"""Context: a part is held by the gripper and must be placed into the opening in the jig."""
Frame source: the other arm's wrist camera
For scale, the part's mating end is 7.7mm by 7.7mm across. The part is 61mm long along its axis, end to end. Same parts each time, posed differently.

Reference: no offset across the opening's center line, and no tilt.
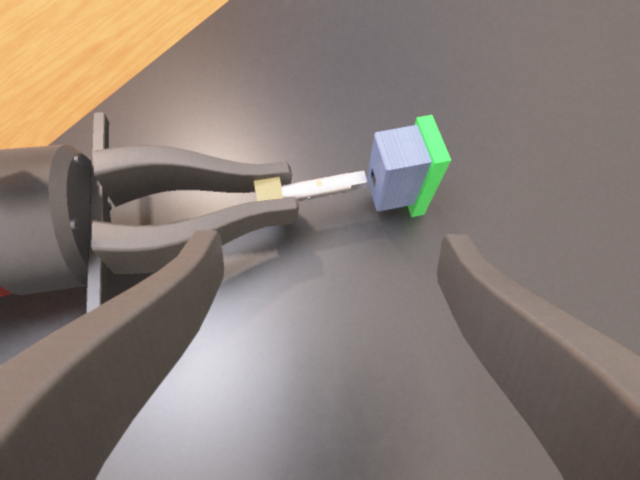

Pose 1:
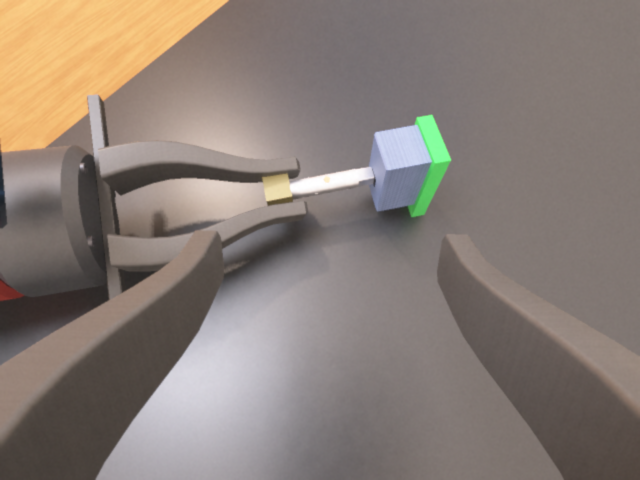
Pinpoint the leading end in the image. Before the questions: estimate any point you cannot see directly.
(372, 175)
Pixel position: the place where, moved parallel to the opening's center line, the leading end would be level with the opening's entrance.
(372, 175)

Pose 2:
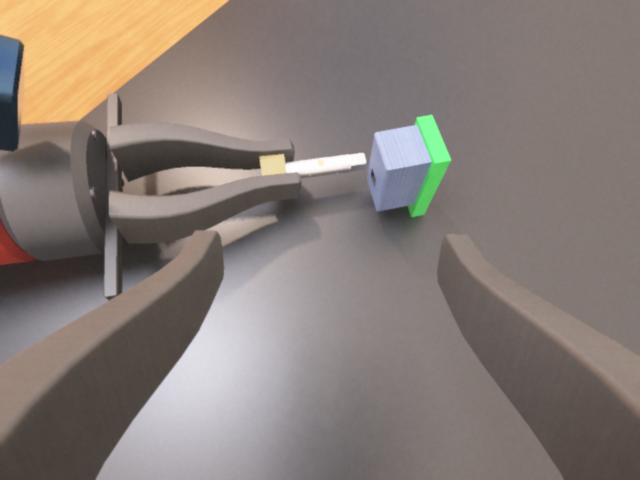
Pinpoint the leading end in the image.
(364, 161)
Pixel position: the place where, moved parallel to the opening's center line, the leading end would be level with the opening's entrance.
(364, 161)

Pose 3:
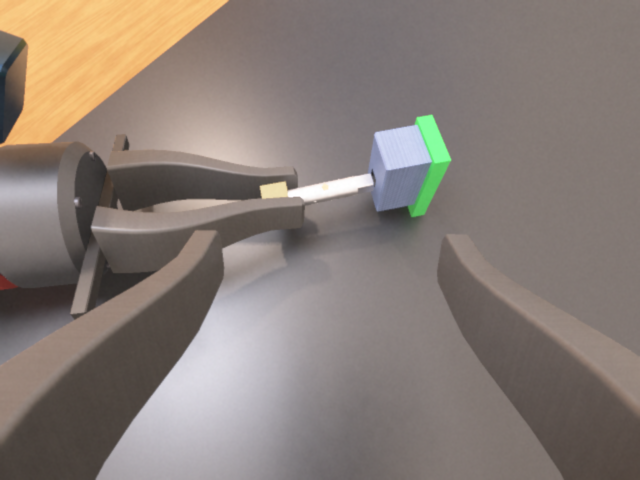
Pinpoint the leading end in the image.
(371, 182)
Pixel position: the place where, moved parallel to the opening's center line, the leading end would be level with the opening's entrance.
(375, 181)

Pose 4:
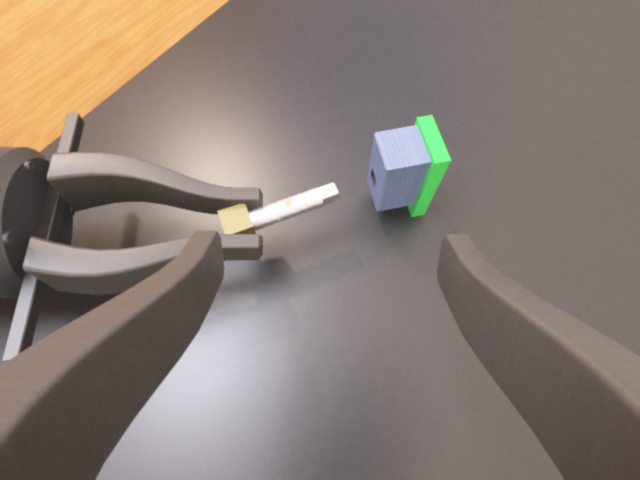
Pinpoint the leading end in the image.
(336, 191)
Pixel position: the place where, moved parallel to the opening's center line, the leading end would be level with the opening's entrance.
(379, 182)

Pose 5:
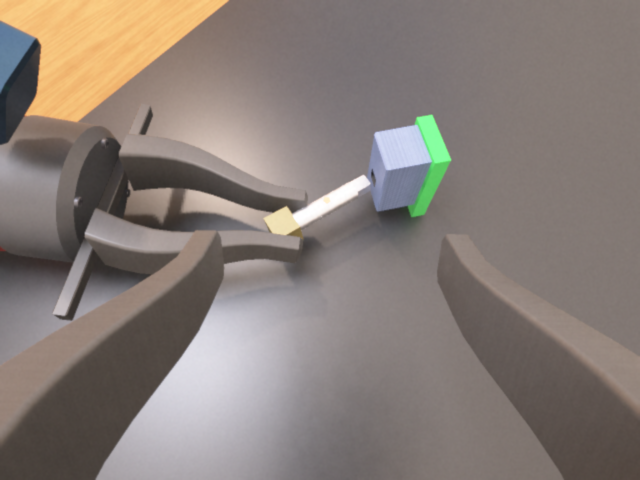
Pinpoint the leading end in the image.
(367, 182)
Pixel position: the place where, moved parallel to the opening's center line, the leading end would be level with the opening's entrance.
(373, 181)

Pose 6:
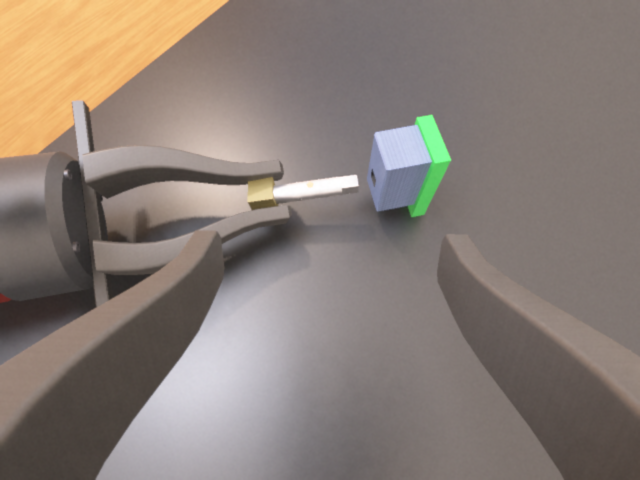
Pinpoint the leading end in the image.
(357, 183)
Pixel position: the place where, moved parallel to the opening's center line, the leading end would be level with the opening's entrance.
(374, 180)

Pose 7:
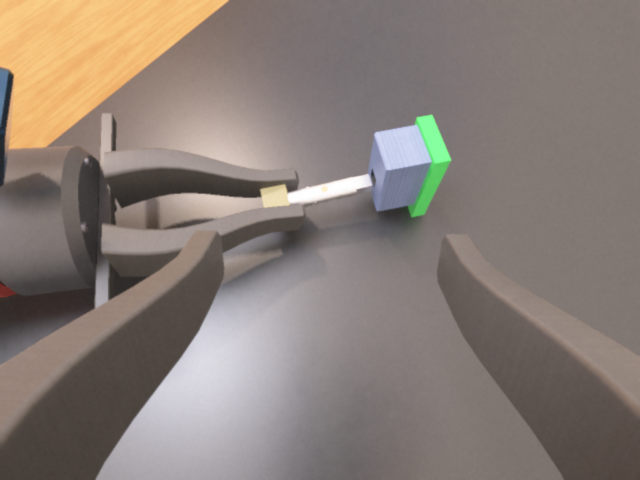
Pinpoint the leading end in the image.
(370, 182)
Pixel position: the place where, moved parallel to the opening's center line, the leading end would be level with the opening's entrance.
(373, 181)
